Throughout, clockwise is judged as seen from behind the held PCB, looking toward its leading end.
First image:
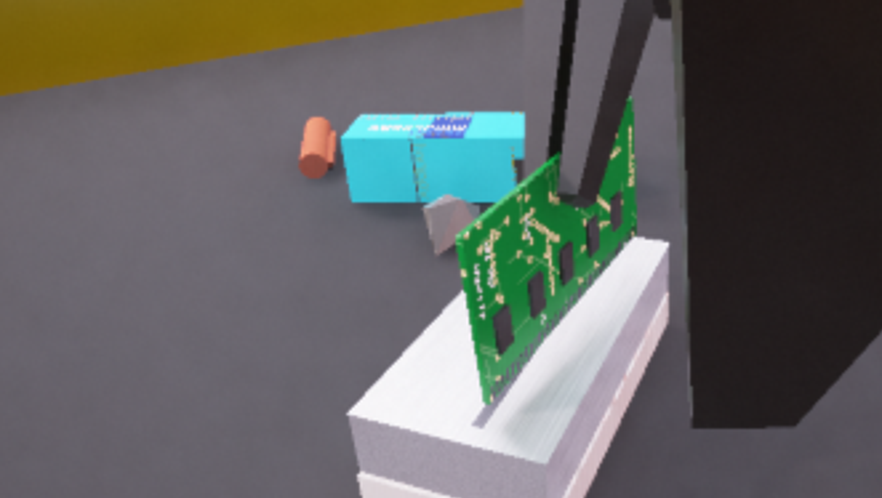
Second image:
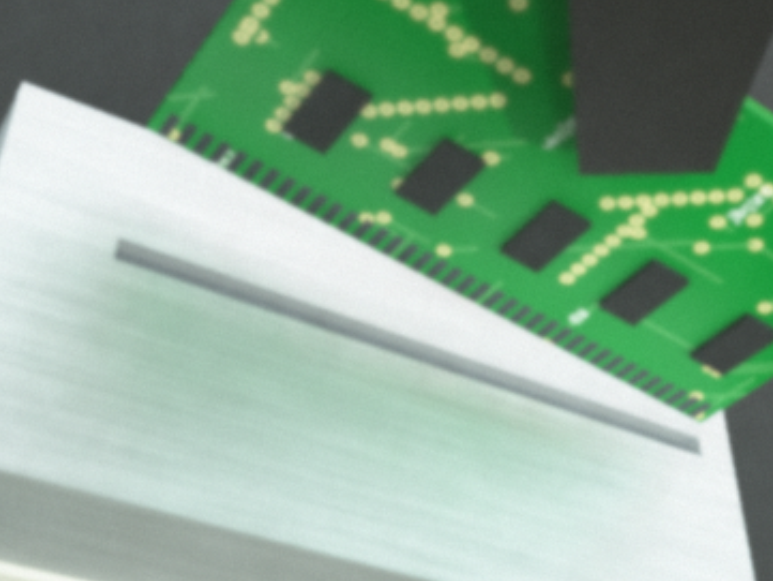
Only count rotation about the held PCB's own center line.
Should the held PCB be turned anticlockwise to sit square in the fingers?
yes
